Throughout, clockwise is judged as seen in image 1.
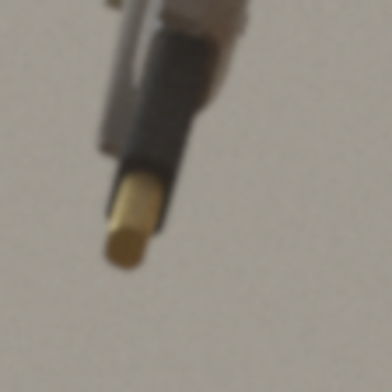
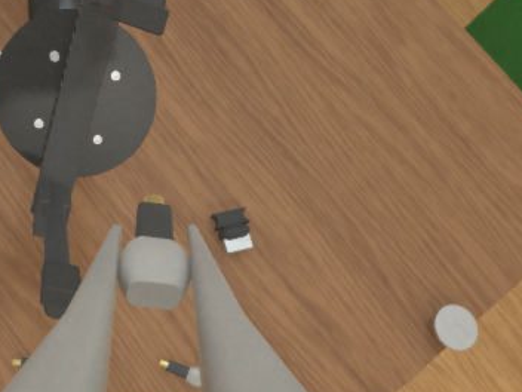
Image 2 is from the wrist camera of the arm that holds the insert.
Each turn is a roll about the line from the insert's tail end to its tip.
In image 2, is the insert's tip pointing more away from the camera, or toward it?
away
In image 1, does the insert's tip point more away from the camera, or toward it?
toward
